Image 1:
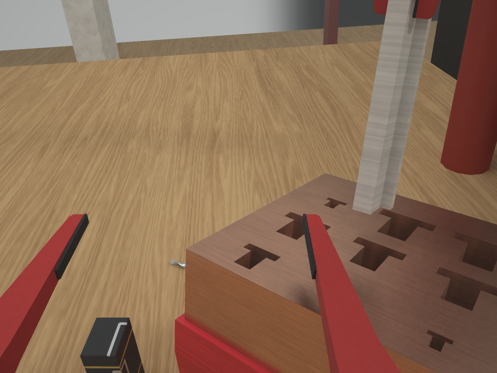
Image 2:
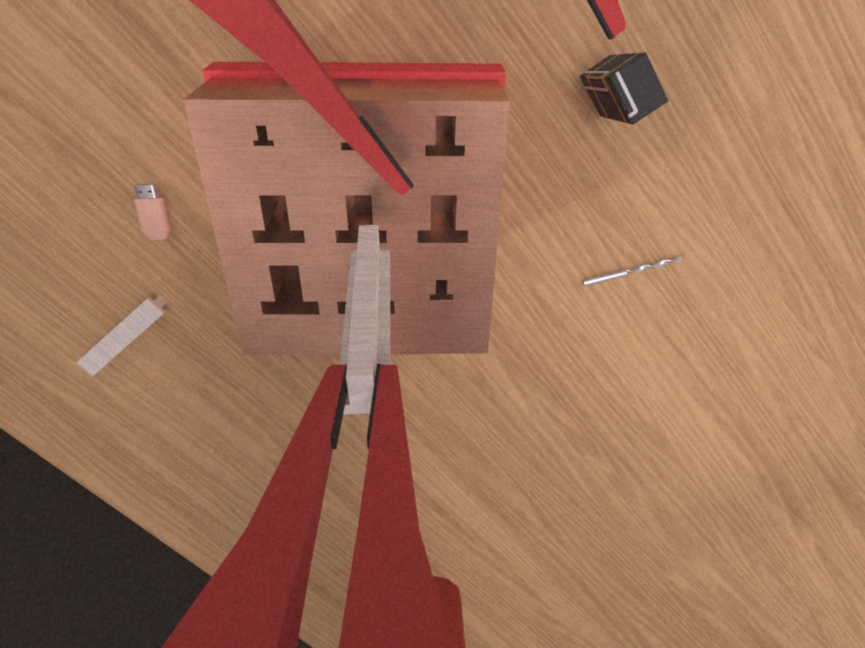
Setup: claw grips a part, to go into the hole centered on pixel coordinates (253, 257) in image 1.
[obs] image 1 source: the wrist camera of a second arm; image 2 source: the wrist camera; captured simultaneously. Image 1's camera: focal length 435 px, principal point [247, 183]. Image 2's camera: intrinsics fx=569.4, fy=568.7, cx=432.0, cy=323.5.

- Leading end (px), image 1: [368, 206]
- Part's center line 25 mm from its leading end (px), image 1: [380, 142]
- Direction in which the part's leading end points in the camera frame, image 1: [-0.08, 0.95, 0.31]
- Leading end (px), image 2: [369, 242]
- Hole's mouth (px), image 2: [445, 136]
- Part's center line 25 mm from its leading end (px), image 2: [367, 281]
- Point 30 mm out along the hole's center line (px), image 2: [449, 165]
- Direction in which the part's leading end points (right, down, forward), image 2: [-0.06, -0.64, 0.77]
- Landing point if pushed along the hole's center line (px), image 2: [372, 219]
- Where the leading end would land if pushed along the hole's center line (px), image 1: [359, 250]

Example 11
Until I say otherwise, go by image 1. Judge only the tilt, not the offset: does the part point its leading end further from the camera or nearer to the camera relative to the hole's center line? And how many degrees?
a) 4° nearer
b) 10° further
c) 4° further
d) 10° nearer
a

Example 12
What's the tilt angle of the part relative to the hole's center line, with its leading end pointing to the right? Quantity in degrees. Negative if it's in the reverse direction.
0

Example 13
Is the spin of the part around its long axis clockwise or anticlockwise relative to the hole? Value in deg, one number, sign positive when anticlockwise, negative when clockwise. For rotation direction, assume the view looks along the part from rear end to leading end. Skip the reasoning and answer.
1

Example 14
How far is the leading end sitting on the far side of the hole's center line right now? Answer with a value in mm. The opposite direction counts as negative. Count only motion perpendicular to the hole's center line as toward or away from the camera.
18.1

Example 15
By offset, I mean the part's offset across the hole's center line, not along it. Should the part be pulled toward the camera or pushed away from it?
pulled

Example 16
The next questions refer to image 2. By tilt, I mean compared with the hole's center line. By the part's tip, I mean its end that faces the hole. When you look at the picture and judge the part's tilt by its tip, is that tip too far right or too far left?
The tip is too far left.

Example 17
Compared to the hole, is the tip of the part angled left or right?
Left.

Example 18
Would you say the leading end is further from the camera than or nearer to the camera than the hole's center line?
Further

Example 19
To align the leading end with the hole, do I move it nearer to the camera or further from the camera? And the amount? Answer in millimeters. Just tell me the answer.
34.2 mm nearer
